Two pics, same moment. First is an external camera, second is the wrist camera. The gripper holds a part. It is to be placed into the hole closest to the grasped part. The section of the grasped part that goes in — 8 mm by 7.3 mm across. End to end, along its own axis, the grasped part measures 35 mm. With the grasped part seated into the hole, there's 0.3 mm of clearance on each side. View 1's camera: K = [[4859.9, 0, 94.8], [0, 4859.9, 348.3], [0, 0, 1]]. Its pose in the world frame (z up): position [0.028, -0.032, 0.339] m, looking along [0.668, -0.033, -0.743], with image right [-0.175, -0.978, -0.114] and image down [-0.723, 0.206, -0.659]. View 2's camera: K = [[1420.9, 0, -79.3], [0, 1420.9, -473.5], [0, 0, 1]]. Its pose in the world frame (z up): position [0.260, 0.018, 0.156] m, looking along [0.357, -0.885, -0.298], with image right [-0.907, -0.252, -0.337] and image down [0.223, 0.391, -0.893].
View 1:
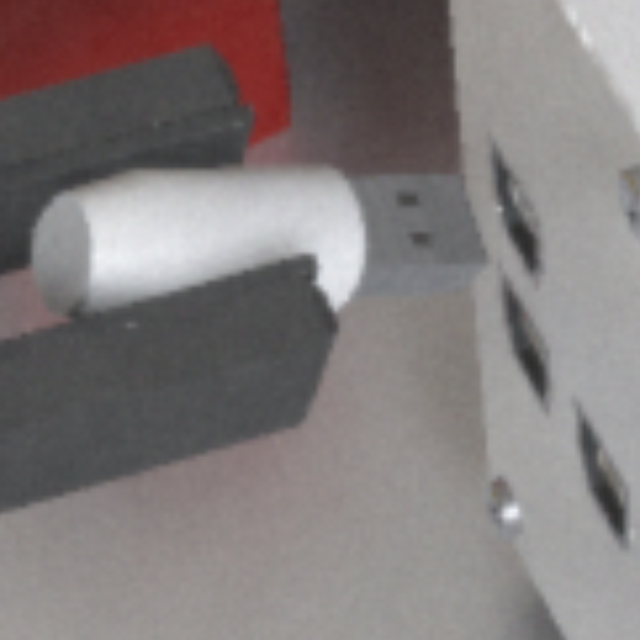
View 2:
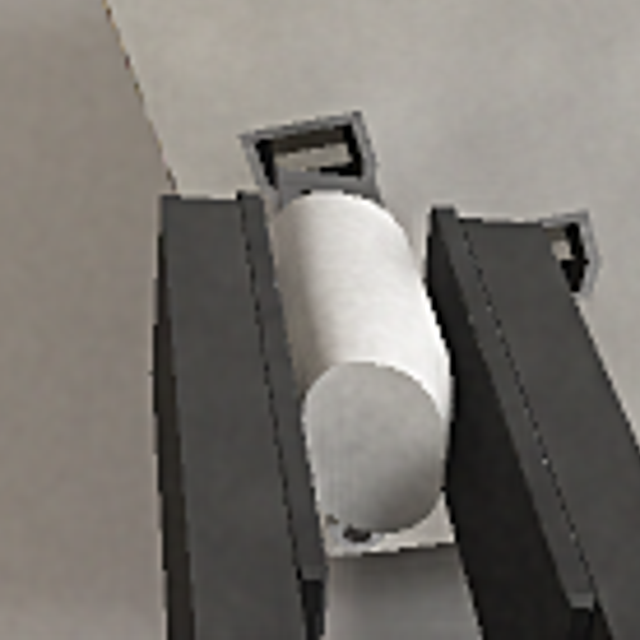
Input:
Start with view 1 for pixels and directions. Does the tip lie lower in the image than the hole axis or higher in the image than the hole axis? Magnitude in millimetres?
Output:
0 mm
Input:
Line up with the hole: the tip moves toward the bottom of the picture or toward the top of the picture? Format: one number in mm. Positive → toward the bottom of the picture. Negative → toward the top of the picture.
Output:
0
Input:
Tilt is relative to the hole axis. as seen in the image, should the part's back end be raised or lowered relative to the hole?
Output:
it should be lowered.
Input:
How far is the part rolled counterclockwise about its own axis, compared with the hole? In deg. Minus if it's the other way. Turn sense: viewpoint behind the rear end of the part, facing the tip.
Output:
-19
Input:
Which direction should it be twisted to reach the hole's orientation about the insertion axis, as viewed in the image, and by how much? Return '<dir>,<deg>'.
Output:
counterclockwise,19
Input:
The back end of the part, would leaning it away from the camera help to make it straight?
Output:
Yes
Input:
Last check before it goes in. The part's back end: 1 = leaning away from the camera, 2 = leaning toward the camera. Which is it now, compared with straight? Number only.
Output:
2
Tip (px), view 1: (455, 240)
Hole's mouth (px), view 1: (517, 217)
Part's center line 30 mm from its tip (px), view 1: (121, 252)
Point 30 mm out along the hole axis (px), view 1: (161, 337)
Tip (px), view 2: (323, 216)
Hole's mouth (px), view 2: (313, 166)
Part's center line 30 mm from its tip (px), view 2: (362, 402)
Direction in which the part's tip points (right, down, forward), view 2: [0.19, 0.08, 0.98]
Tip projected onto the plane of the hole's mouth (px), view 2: (314, 168)
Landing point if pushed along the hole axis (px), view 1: (517, 219)
